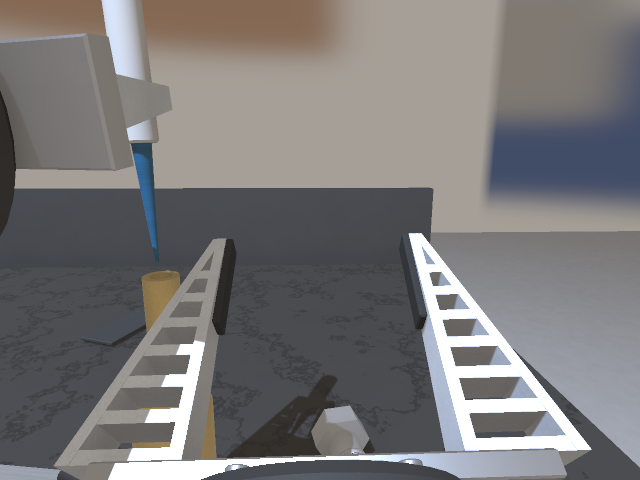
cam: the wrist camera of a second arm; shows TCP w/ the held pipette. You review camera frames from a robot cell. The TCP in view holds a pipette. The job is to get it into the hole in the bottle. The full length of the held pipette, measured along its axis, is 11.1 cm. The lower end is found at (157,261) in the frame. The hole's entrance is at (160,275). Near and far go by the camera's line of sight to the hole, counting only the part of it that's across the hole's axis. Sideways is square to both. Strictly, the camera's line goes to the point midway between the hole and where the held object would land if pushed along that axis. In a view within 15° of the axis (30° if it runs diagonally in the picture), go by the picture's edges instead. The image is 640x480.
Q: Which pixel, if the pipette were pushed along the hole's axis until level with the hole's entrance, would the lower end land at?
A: (158,276)

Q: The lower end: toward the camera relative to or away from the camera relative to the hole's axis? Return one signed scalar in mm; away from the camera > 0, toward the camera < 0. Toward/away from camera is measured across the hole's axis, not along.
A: -1.0

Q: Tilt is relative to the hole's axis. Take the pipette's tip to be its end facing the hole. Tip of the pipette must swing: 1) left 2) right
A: 1

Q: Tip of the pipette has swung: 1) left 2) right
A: 2

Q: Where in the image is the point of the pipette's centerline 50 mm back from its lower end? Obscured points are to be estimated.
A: (140,137)

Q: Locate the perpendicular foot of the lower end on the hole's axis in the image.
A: (159,261)

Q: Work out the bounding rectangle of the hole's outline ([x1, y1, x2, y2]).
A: [148, 272, 172, 279]

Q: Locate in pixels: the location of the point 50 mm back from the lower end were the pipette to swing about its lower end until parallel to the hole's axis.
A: (146,137)

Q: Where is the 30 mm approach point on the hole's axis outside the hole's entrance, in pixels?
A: (154,204)

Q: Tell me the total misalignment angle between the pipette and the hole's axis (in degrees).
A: 2.7°
